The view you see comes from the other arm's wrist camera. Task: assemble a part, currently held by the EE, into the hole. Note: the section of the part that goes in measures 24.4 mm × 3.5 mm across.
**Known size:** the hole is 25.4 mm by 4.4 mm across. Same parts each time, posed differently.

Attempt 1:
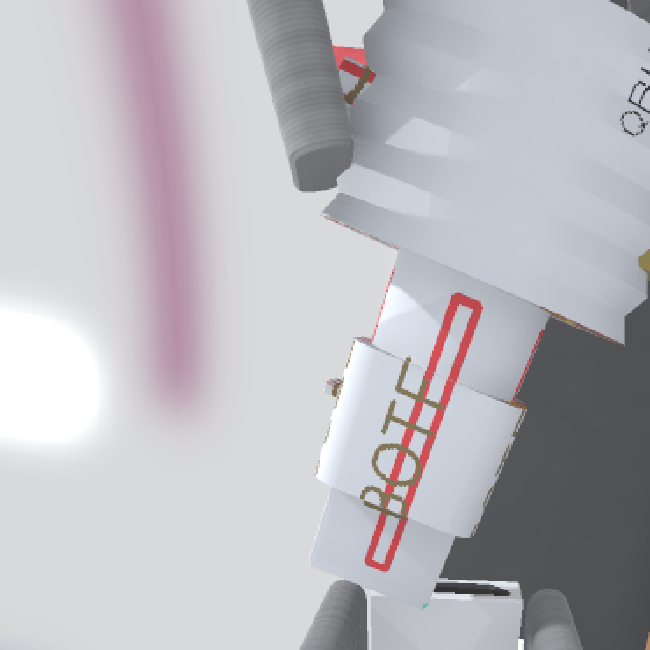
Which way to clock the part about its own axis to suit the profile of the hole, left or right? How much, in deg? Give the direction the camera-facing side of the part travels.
right, 4°
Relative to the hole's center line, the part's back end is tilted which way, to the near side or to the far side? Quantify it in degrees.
near side, 2°
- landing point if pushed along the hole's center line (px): (368, 603)

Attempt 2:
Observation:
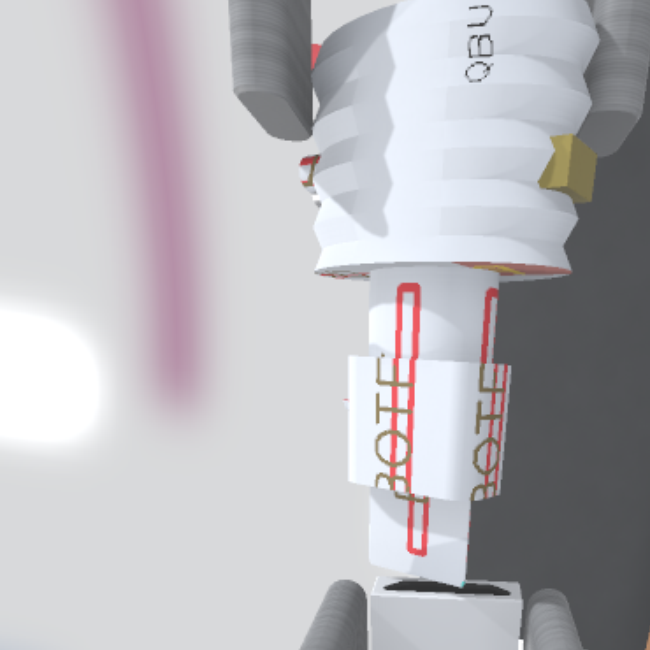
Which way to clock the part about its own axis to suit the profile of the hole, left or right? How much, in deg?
right, 31°
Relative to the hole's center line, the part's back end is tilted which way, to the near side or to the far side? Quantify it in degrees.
far side, 4°
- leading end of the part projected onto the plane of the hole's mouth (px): (418, 585)

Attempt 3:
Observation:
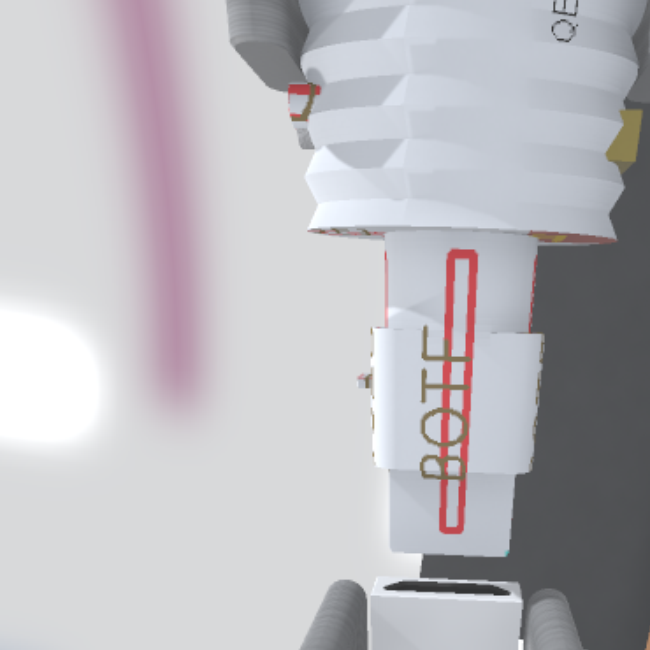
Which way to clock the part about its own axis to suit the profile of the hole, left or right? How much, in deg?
0°
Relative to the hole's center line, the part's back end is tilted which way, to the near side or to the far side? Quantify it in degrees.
0°
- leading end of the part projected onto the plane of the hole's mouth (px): (447, 587)

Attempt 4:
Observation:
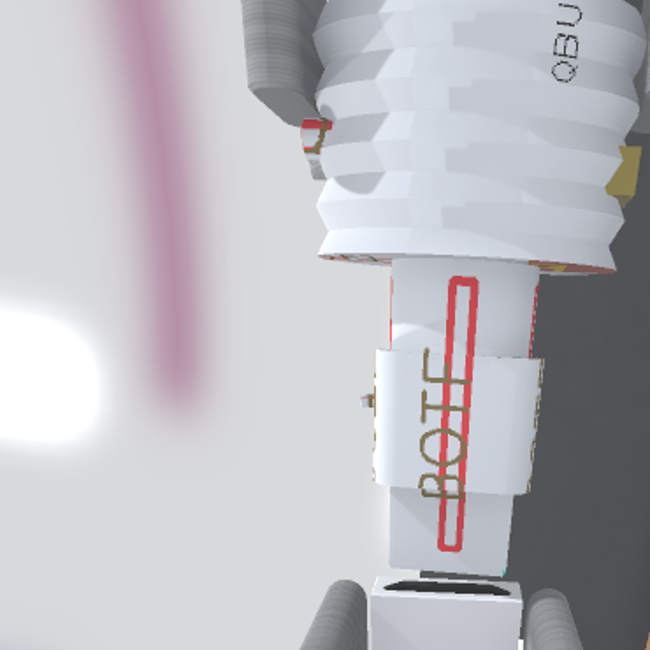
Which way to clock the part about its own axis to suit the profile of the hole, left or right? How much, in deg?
right, 3°
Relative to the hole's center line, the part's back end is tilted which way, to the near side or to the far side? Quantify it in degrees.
far side, 2°
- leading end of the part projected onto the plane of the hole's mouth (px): (446, 587)

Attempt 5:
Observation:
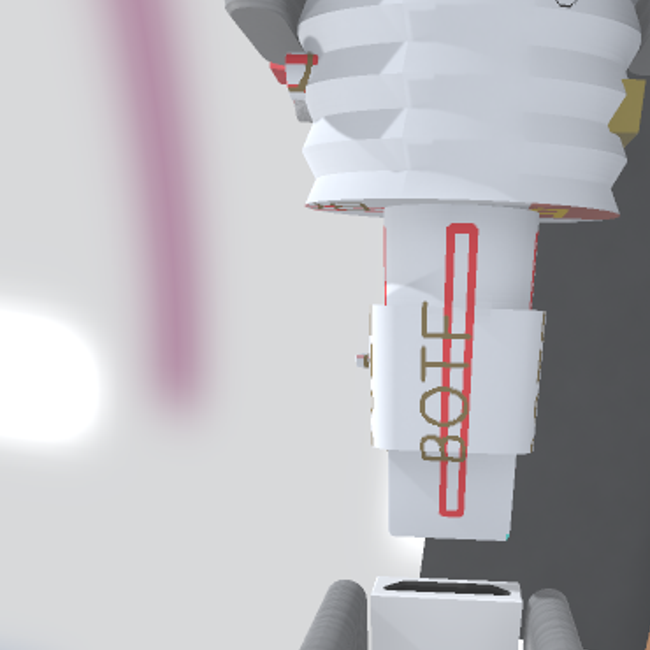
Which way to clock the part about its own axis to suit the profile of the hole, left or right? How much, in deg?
0°
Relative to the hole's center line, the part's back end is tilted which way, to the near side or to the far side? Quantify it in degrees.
0°
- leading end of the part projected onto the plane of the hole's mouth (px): (446, 587)

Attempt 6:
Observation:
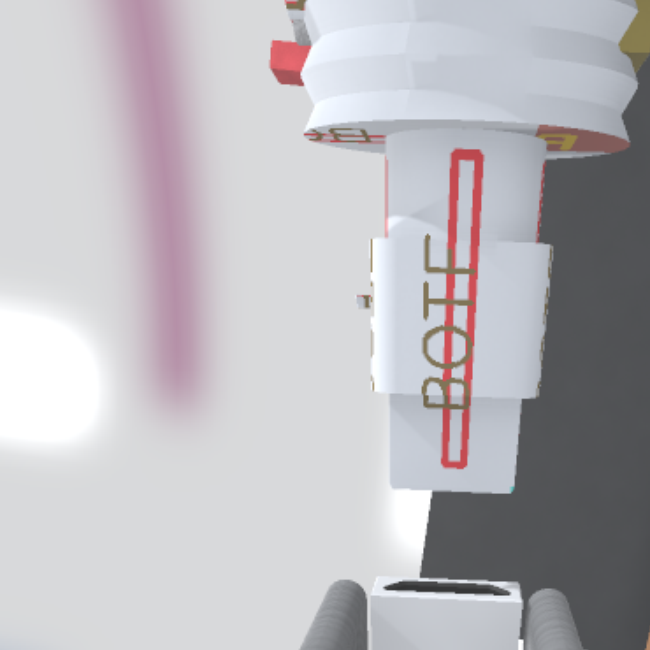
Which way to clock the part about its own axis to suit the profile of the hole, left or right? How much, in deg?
0°
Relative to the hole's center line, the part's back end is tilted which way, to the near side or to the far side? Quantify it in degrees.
0°
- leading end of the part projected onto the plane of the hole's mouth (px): (447, 586)

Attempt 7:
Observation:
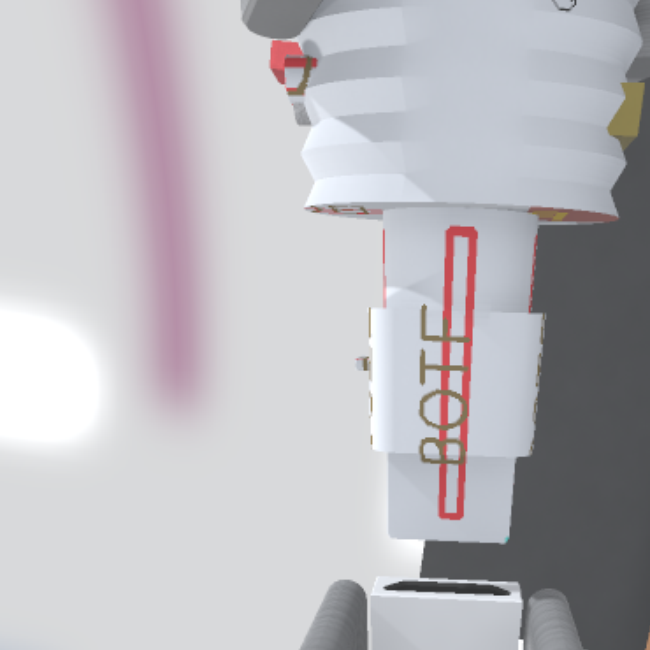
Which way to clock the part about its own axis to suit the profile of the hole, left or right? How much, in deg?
0°
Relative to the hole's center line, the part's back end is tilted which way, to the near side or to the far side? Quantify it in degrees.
0°
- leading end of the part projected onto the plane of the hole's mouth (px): (446, 588)

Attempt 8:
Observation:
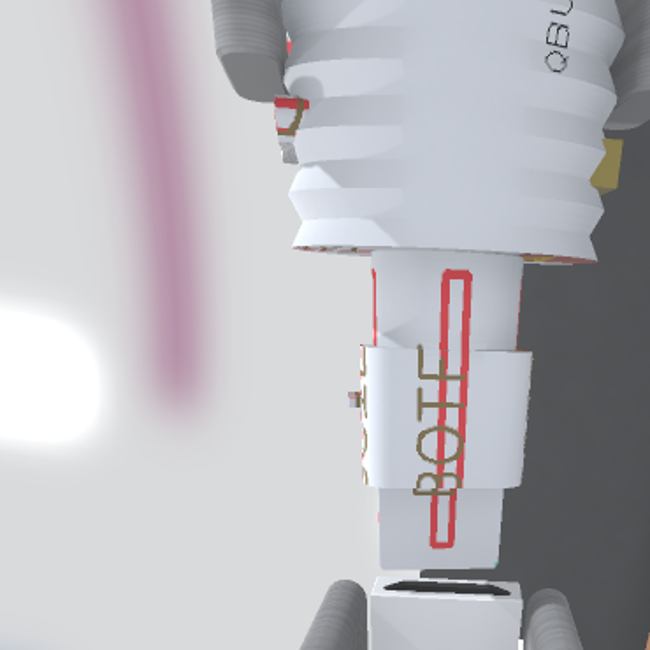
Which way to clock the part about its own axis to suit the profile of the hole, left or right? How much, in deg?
left, 10°
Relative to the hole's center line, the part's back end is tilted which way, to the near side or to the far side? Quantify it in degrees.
0°
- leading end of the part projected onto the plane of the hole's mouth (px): (437, 588)
